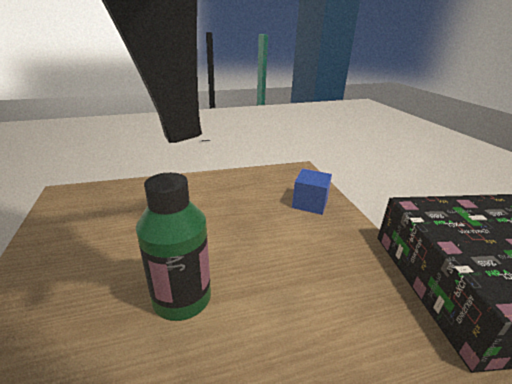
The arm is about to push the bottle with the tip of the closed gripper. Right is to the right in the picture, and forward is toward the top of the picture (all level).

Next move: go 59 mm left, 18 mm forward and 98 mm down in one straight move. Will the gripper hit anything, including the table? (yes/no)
yes
